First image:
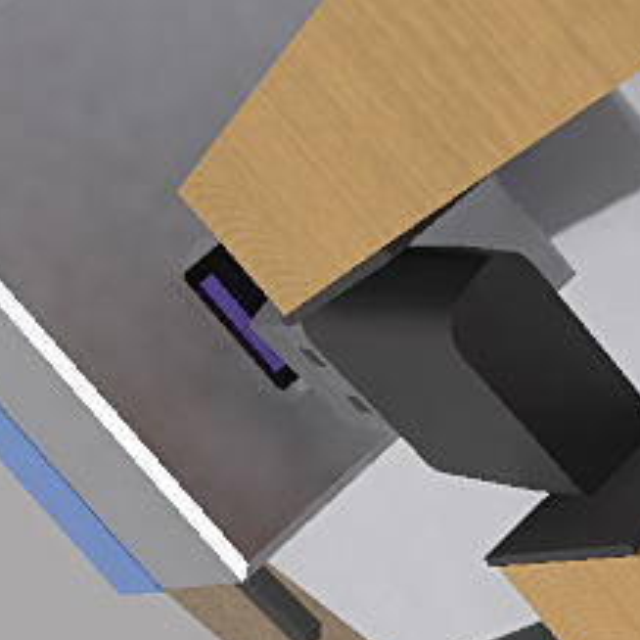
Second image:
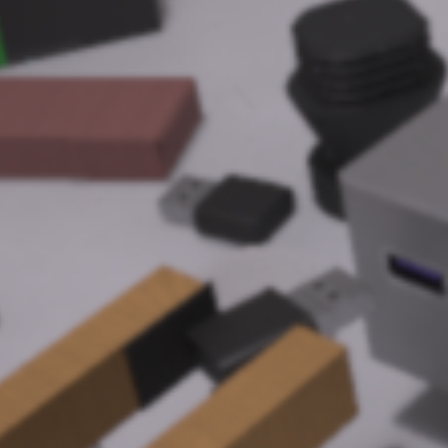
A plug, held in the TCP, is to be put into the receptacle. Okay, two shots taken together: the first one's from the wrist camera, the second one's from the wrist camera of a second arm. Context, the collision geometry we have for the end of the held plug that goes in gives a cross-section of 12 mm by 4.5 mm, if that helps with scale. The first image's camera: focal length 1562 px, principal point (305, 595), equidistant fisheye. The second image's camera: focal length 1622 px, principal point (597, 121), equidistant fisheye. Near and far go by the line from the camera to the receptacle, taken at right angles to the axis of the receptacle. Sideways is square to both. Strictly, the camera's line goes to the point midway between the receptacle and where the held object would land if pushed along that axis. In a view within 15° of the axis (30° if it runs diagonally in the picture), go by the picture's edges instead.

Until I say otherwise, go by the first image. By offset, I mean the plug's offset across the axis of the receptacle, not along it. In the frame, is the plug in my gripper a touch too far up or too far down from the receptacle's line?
down

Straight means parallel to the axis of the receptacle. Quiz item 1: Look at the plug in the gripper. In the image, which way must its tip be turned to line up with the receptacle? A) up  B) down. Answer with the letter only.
B

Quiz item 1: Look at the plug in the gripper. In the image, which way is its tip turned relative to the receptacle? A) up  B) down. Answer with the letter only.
A

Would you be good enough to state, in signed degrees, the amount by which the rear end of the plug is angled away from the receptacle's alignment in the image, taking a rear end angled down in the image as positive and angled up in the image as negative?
+11°

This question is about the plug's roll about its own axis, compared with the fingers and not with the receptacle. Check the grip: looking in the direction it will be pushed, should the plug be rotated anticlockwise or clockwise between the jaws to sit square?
It should be rotated clockwise between the jaws.

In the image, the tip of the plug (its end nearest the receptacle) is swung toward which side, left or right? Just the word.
left

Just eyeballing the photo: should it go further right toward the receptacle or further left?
It should go further left.

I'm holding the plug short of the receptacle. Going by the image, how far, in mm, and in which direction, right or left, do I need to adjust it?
3 mm, left

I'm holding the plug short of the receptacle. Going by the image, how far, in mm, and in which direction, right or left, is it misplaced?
3 mm, right

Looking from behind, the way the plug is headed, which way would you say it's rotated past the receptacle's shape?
Counterclockwise.

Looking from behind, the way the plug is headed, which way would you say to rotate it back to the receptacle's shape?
Clockwise.

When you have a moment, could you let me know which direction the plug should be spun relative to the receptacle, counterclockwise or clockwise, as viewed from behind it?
Clockwise
